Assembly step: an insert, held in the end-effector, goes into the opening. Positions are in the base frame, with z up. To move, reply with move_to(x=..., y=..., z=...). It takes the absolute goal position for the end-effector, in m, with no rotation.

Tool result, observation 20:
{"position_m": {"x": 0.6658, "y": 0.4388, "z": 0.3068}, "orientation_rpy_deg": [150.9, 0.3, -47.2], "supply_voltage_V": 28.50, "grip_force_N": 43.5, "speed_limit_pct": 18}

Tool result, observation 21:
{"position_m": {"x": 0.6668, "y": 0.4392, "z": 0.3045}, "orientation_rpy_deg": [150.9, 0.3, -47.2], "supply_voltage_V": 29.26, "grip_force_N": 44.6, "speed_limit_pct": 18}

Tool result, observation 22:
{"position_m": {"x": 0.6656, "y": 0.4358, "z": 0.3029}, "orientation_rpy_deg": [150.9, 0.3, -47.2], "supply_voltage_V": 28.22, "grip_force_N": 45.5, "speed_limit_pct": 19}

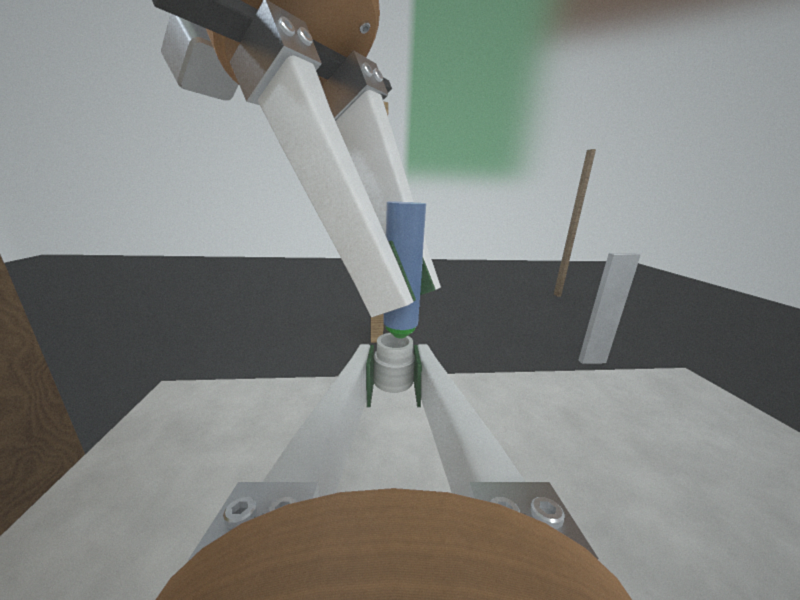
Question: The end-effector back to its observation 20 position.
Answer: move_to(x=0.6658, y=0.4388, z=0.3068)
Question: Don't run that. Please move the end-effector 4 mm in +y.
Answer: move_to(x=0.6656, y=0.4398, z=0.3029)
